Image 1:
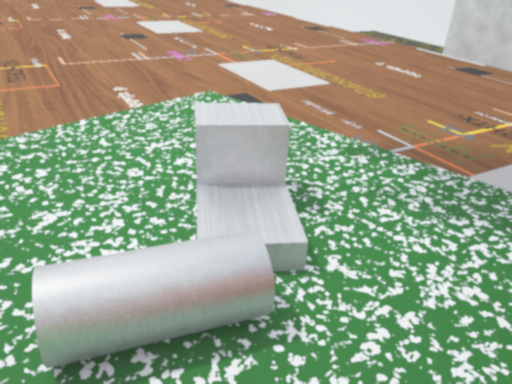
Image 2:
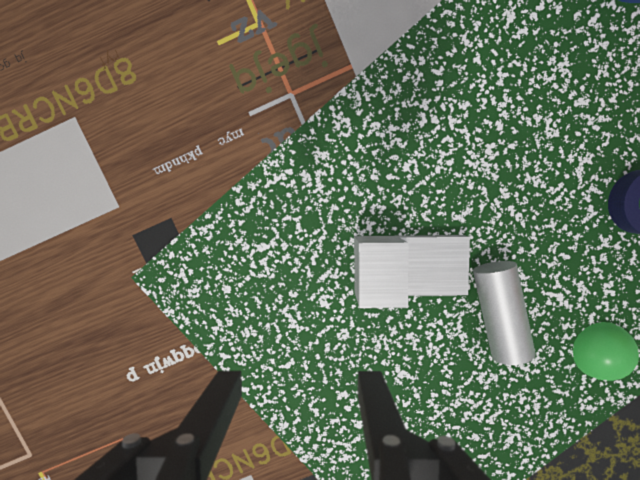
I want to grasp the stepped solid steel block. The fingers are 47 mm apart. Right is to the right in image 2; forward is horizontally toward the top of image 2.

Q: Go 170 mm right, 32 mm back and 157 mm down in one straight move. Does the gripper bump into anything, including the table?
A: No.
